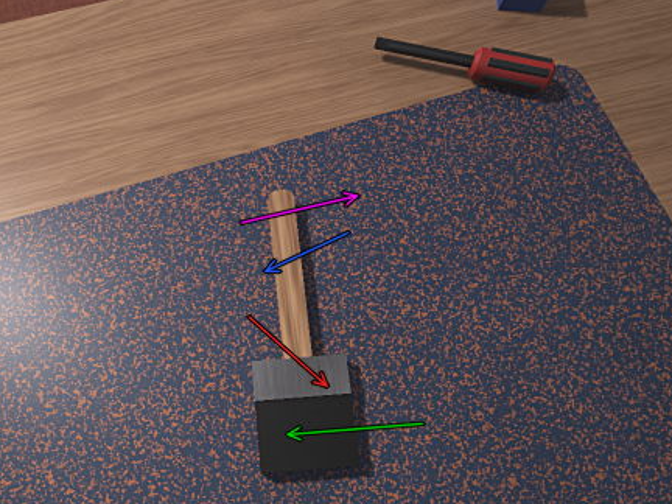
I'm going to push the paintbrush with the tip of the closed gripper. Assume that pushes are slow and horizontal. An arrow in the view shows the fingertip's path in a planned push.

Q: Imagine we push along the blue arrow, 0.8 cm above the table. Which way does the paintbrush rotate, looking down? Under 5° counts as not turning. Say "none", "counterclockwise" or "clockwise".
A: counterclockwise
